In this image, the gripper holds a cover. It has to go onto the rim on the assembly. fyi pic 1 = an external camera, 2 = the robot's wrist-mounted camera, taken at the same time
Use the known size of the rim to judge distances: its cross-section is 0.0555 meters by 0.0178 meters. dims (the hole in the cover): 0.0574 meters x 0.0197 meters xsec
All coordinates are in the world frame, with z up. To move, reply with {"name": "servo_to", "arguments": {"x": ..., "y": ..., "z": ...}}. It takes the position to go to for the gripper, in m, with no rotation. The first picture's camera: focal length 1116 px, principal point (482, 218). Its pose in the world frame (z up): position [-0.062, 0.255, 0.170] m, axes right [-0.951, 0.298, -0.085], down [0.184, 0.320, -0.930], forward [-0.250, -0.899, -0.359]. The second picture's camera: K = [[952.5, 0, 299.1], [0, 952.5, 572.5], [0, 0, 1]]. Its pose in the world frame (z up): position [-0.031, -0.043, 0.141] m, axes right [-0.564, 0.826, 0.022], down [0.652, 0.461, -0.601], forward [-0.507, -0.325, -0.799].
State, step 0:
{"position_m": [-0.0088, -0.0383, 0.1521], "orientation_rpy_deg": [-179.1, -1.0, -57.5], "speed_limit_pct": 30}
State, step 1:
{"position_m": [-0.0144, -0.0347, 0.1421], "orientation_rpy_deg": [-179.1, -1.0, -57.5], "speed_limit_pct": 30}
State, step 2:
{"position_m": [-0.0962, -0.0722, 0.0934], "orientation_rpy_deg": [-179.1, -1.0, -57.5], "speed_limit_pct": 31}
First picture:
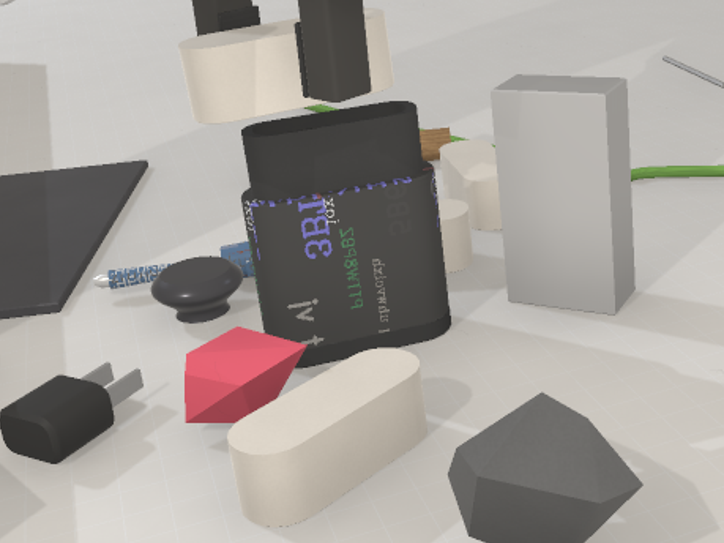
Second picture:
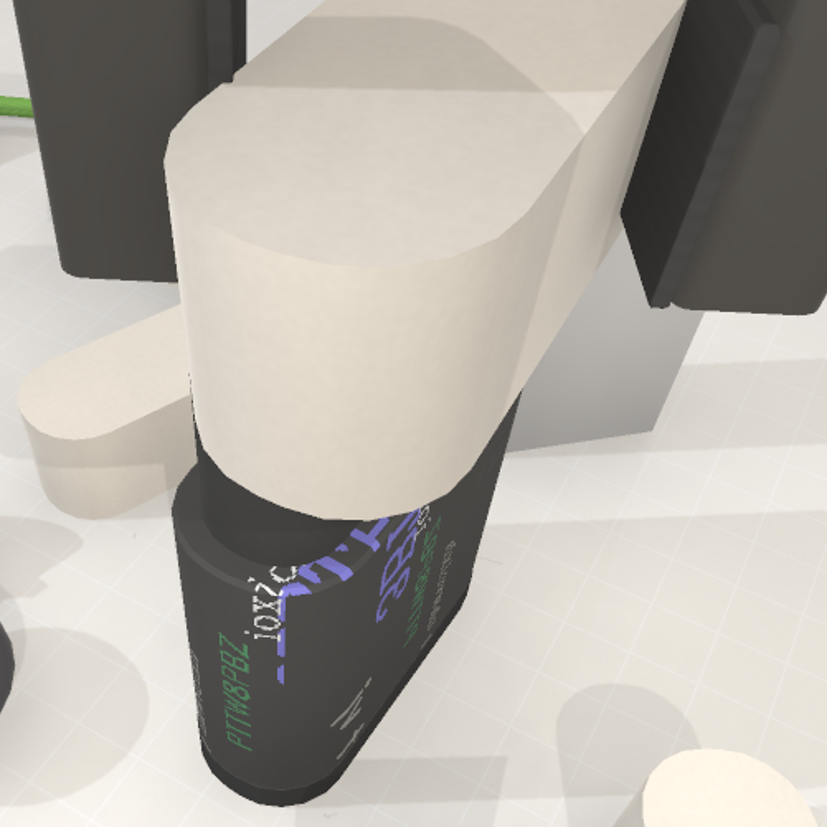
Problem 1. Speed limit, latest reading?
31%
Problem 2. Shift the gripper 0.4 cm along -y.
{"name": "servo_to", "arguments": {"x": -0.0962, "y": -0.0762, "z": 0.0934}}
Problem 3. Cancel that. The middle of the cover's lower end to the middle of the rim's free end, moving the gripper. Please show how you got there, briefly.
Now at [-0.0962, -0.0722, 0.0934]
Move by [-0.0111, -0.0121, -0.0106]
x: -0.0962 - 0.0111 = -0.1073
y: -0.0722 - 0.0121 = -0.0843
z: 0.0934 - 0.0106 = 0.0828
Final answer: {"name": "servo_to", "arguments": {"x": -0.1073, "y": -0.0843, "z": 0.0828}}
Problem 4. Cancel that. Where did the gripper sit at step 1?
[-0.0144, -0.0347, 0.1421]
